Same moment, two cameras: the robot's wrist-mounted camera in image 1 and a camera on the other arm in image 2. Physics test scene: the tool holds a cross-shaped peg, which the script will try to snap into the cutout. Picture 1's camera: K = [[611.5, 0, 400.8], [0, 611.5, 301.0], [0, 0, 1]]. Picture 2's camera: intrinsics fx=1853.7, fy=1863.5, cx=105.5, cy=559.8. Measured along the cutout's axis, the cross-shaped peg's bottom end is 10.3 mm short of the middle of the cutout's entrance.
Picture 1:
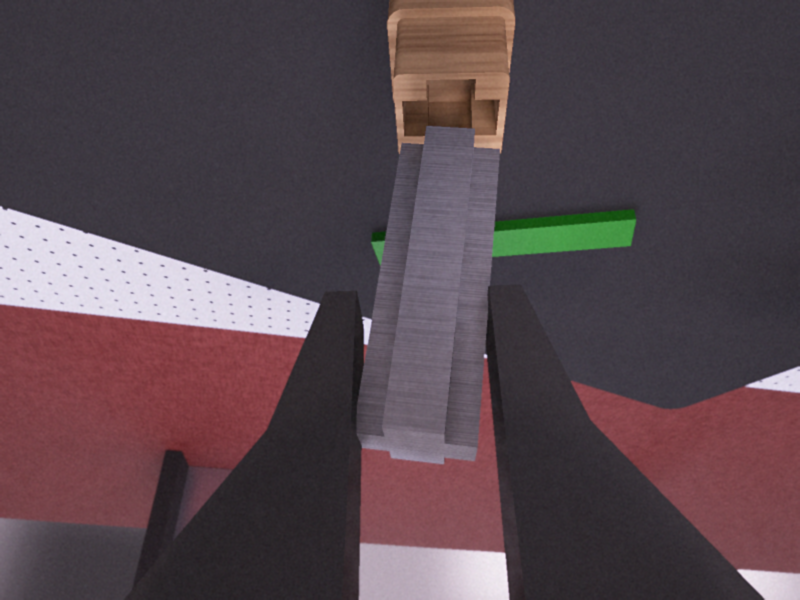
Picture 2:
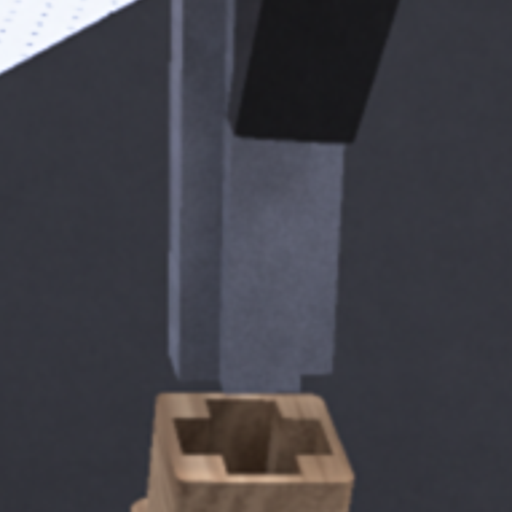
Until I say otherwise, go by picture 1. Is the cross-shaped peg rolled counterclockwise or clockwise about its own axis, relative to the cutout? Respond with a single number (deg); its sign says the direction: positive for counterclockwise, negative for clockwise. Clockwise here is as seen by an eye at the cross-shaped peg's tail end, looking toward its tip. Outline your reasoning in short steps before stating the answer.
Across its tip, its midline runs from (402, 158) to (498, 164)
Matched to the cutout, that would run from (402, 158) to (498, 164)
So it's rolled about 0°
Answer: 0

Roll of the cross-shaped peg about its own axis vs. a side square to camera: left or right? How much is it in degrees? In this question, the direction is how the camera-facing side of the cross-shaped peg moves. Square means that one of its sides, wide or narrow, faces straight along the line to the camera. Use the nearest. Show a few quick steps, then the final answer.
Across its tip, its midline runs from (402, 158) to (498, 164)
Square to the camera, that would run from (402, 156) to (497, 166)
So it's rolled about 4° left
Answer: left, 4°

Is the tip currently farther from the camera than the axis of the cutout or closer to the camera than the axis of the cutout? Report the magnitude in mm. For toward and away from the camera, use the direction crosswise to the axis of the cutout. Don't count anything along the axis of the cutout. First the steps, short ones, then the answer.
Picture 1: tip at (450, 161), cutout at (450, 118)
Picture 2: tip at (249, 363), cutout at (252, 436)
Let g be the gap along the axis, d the offset away from picture 1's camera, and s the offset to the right in picture 1
s ≈ -0.1 mm
In picture 1 it looks 8.0 mm out along the axis: 0.67 g + 0.74 d = 8.0
In picture 2 it looks 8.8 mm out along the axis: 0.87 g - 0.12 d - 0.47 s = 8.8
Solving: g = 10.3 mm, d = 1.5 mm
Answer: farther, 1.5 mm

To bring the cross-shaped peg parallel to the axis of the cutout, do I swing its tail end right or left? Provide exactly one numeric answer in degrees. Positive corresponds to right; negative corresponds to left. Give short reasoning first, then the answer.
Tip at (450, 161)
50 mm back along its center line: (420, 404)
If it were straight, that would be at (450, 398)
The difference has a component of 30.6 px left
At about 6.33 px/mm, that's 30.6 / 6.33 = 4.8 mm
Its tail end leans asin(4.8 / 50) = 6° that way, so its tip points right
Answer: 6

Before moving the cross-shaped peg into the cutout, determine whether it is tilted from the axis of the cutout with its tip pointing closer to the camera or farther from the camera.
closer

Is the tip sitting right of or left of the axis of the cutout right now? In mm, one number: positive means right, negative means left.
-0.1

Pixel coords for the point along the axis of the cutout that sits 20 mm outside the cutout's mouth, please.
(450, 193)

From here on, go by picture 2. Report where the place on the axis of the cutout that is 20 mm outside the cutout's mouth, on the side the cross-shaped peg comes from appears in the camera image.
(270, 291)

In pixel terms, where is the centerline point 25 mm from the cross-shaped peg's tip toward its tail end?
(255, 163)

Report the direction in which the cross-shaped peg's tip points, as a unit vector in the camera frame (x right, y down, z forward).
[0.01, 0.88, 0.48]

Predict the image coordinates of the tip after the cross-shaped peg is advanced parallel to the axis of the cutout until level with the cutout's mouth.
(240, 436)

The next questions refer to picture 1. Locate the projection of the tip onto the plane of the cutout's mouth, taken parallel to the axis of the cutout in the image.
(450, 124)

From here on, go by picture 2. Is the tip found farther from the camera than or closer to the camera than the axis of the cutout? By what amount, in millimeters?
closer, 0.3 mm
